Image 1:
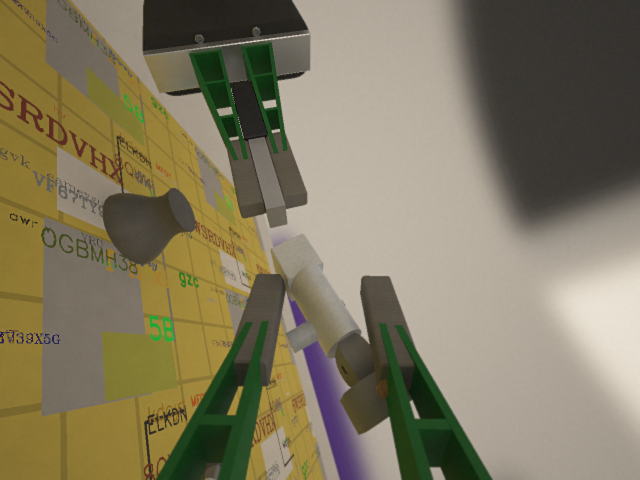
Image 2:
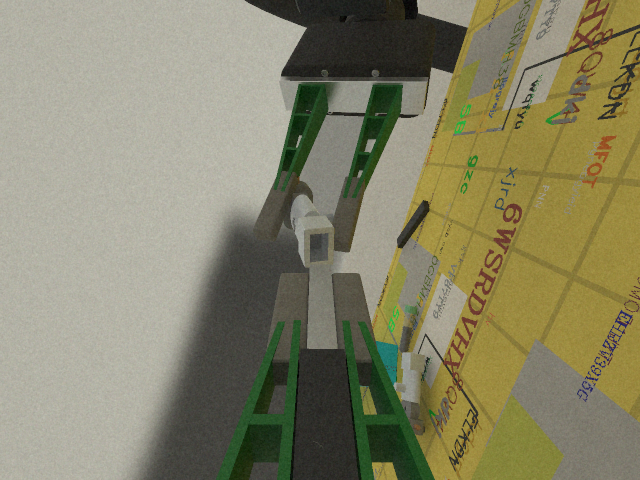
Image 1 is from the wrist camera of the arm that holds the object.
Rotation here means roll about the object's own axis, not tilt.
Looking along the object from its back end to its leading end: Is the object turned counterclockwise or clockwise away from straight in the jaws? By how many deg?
0.1° counterclockwise
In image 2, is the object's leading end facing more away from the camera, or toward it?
Toward
